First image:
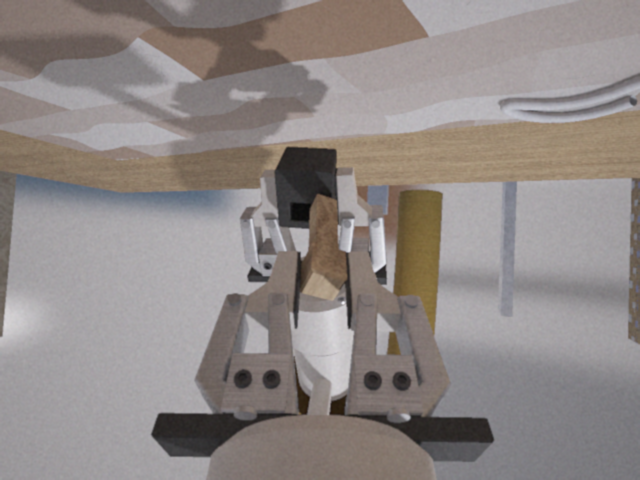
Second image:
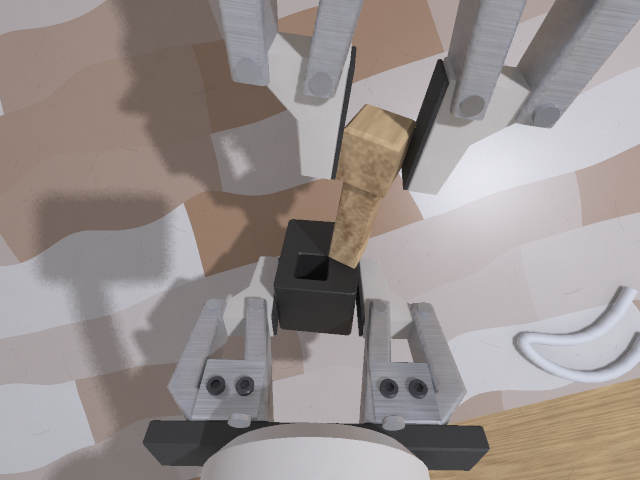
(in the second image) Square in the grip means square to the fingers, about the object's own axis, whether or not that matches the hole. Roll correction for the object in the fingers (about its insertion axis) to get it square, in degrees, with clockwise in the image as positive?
-21°
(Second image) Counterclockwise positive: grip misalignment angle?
-21°
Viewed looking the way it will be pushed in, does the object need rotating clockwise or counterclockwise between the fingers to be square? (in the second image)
counterclockwise
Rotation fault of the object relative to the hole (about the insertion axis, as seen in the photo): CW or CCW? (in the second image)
CW
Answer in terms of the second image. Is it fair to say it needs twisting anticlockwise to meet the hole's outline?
Yes
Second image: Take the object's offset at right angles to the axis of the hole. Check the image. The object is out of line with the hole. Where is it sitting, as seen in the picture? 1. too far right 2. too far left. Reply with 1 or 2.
1
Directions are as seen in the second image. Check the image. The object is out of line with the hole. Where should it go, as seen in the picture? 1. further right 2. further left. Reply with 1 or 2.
2
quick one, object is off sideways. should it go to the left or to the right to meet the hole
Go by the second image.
to the left
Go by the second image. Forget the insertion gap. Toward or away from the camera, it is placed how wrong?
Too far away from the camera
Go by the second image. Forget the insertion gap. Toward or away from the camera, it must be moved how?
Toward the camera
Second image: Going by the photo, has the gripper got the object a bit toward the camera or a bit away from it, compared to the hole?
A bit away from the camera, 6 mm.
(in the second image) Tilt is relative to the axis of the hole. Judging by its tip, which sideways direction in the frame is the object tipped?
Left
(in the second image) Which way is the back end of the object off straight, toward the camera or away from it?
Toward the camera, by 5°.
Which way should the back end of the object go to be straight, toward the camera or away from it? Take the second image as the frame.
Away from the camera, by 5°.
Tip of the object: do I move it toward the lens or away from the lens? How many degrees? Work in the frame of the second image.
Toward the lens, 5°
